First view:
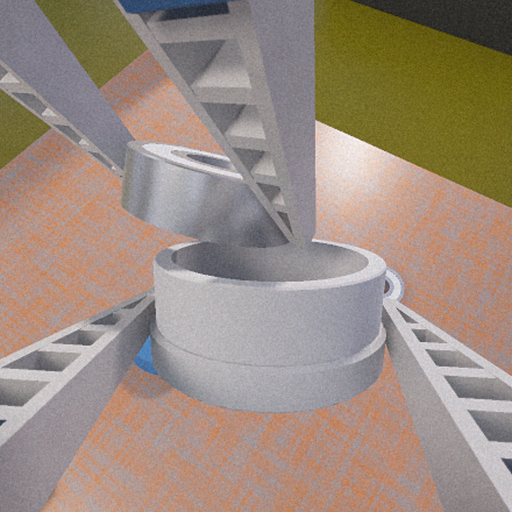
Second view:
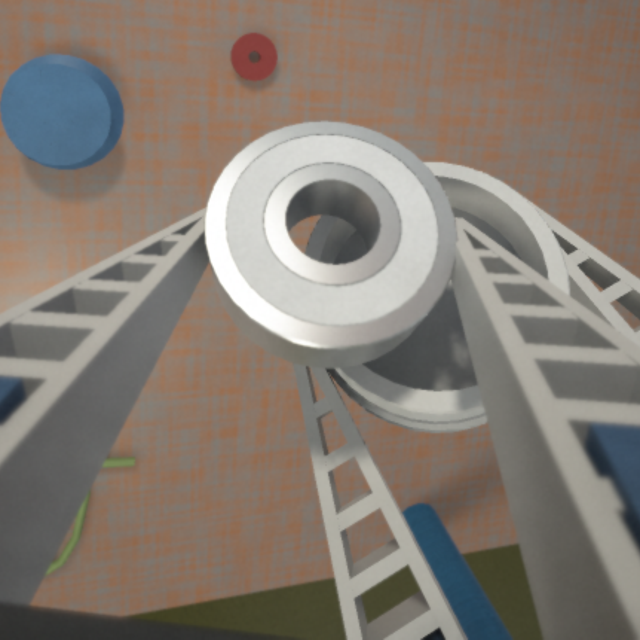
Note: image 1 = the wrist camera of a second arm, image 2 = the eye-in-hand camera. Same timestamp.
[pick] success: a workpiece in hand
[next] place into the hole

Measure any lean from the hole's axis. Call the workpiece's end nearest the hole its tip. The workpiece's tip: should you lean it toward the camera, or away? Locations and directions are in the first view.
toward
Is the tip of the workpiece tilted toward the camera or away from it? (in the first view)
away
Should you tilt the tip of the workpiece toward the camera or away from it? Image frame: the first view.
toward
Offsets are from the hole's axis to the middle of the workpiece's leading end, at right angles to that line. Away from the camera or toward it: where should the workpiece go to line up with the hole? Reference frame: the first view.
Toward it
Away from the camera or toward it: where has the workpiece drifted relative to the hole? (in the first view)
Away from it
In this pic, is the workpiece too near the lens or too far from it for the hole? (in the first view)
Too far
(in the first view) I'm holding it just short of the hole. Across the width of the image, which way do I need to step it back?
To the right.
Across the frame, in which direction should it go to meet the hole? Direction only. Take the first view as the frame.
right
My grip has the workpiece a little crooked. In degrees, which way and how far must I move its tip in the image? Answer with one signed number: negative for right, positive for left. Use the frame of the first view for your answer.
-13°
